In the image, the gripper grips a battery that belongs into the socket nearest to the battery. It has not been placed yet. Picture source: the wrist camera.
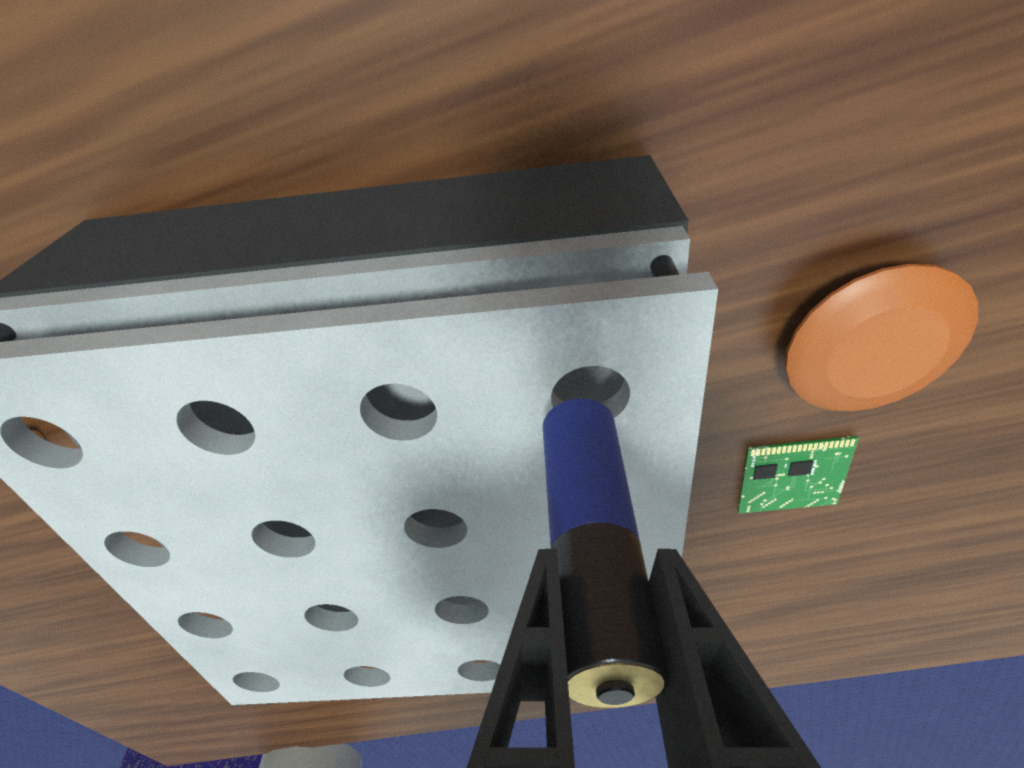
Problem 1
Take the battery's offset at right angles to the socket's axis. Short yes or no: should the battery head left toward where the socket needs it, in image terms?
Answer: No
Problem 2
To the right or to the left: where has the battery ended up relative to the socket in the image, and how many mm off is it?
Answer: To the left, 3.3 mm
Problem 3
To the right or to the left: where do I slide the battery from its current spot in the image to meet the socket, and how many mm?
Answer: To the right, 3.3 mm
